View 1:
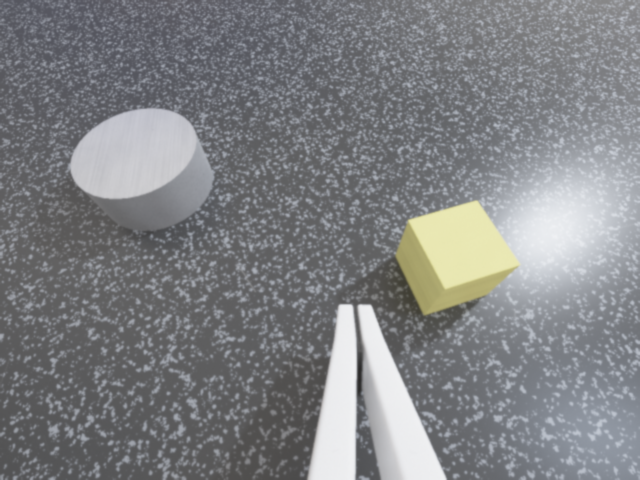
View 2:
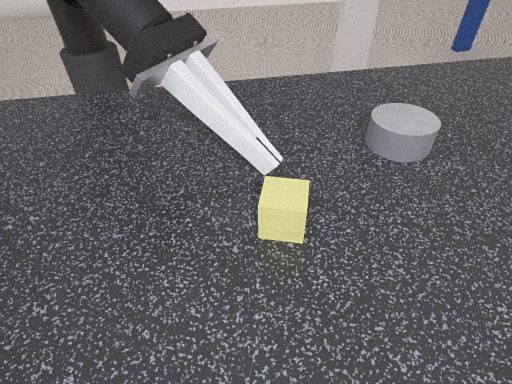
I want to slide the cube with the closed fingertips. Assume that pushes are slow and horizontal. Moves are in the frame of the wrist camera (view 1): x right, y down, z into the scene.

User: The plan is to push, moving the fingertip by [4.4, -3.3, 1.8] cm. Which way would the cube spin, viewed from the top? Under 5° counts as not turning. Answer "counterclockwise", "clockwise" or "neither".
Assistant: clockwise
